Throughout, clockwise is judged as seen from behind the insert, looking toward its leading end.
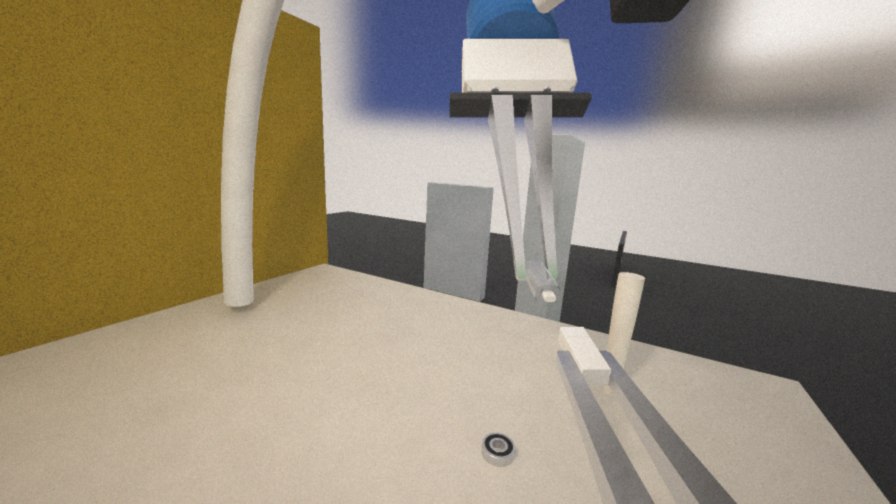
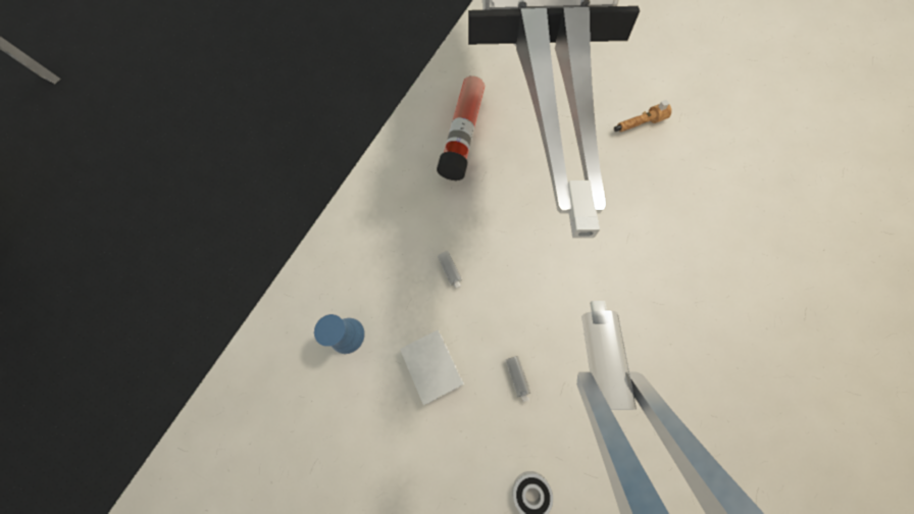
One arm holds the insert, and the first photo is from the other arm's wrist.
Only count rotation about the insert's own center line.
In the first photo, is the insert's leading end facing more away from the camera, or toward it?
Toward
